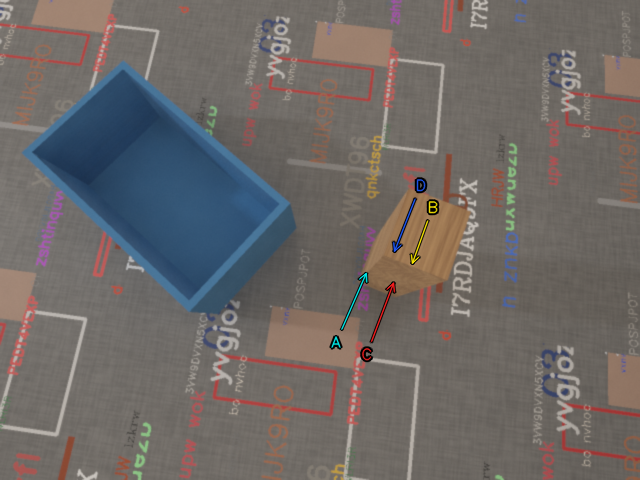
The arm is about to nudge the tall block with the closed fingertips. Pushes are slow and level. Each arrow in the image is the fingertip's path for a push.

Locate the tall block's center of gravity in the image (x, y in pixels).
[400, 255]
